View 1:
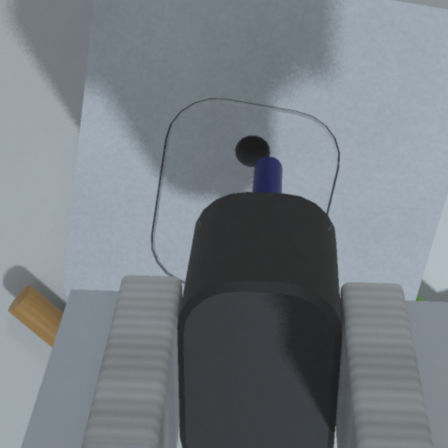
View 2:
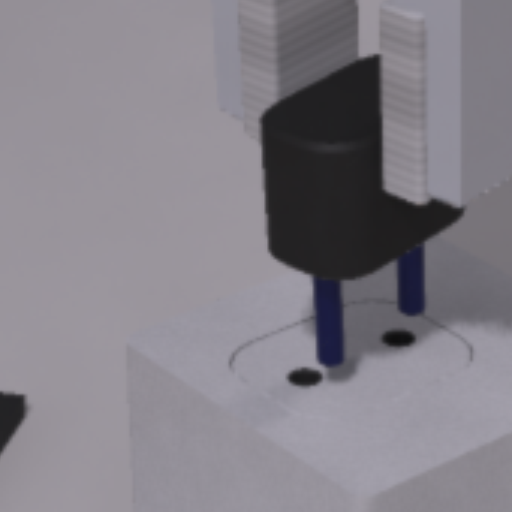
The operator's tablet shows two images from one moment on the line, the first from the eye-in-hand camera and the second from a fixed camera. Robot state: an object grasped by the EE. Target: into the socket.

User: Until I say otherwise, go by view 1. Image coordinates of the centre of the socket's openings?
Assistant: [242, 203]
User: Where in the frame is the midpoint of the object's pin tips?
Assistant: [267, 219]
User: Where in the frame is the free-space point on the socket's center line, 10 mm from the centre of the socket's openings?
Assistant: [240, 232]
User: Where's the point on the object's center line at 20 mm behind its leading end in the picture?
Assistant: [262, 293]
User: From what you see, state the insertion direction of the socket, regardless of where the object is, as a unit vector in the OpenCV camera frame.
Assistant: [0.08, -0.44, 0.90]
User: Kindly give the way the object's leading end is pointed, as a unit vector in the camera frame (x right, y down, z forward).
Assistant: [0.09, -0.48, 0.87]
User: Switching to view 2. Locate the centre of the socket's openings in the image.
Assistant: [352, 357]
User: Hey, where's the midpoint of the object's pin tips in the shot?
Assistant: [372, 335]
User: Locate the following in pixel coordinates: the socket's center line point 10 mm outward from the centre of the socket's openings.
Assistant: [352, 301]
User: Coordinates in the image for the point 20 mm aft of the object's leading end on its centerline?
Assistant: [367, 222]
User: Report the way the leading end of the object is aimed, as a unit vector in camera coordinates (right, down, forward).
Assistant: [0.02, 0.85, 0.52]
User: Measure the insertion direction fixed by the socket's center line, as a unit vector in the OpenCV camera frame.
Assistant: [-0.02, 0.87, 0.50]
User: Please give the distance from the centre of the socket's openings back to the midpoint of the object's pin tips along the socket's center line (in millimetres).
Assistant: 6
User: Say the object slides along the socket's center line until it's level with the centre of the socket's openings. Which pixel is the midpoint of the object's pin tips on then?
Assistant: [372, 366]
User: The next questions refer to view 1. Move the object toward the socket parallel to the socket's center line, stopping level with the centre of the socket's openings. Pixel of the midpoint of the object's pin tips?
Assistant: [267, 203]
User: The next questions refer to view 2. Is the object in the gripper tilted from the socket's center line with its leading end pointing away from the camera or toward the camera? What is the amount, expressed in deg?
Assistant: 1.6° away
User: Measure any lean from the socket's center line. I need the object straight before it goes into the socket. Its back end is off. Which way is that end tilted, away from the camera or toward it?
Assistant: Toward the camera.
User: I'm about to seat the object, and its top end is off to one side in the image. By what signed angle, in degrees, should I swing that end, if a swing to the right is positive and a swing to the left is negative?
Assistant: 2.5°
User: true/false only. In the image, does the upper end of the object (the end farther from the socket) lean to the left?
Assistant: true
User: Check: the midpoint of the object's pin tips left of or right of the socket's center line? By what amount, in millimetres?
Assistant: 3 mm right
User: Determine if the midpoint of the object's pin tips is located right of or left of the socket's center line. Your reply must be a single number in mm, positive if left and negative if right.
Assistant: -3
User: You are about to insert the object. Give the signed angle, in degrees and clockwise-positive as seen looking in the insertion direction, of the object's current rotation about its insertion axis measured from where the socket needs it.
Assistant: -9.0°
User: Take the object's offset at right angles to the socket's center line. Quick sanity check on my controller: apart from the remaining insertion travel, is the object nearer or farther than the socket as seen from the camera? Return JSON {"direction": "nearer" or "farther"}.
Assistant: {"direction": "nearer"}
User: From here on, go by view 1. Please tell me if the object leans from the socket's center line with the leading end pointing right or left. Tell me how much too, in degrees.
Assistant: 0.7° right
